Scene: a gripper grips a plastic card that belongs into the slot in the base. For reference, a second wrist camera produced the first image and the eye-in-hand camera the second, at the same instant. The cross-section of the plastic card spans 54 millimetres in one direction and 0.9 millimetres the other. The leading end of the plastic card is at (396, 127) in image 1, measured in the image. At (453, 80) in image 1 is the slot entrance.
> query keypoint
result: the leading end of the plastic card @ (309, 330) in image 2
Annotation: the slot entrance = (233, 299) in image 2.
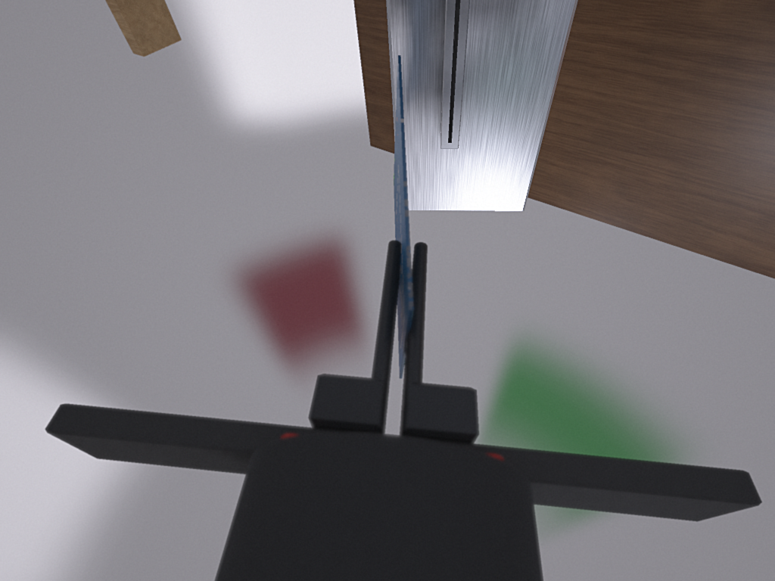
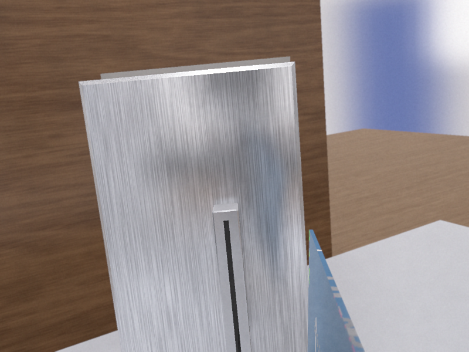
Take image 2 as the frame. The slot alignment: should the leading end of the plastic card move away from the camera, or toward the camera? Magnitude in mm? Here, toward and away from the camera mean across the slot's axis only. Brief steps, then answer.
Image 2: tip at (309, 330), slot at (233, 299)
Image 1: tip at (396, 127), slot at (453, 80)
Let g be the gap along the axis, d the offset away from image 2's camera, and s the offset to the right in image 2
s ≈ 20.9 mm
In image 2 it looks 7.8 mm out along the axis: 0.46 g + 0.88 d - 0.13 s = 7.8
In image 1 it looks 13.2 mm out along the axis: 0.41 g - 0.91 d - 0.03 s = 13.2
Solving: g = 27.9 mm, d = -2.6 mm
Final answer: away, 2.6 mm
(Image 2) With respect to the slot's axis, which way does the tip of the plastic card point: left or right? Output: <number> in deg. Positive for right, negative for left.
5
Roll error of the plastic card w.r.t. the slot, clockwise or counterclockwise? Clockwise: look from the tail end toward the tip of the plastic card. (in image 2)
clockwise
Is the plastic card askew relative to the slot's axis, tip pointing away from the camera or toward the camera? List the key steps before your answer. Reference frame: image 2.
If it were straight, the plastic card would be seen about 32° from end-on
It's seen about 20° from end-on
Its tail end leans 32 - 20 = 12° toward the camera, so its tip points away from the camera
Final answer: away
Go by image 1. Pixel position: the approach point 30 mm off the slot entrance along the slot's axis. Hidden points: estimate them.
(454, 119)
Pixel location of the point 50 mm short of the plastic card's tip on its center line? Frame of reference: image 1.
(400, 240)
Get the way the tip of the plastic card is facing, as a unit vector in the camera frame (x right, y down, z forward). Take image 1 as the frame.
[-0.02, -0.89, 0.46]
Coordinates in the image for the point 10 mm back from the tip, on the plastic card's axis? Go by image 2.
(311, 345)
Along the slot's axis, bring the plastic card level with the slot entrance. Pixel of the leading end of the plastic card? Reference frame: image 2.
(295, 284)
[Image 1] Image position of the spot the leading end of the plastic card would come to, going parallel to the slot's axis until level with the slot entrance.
(401, 91)
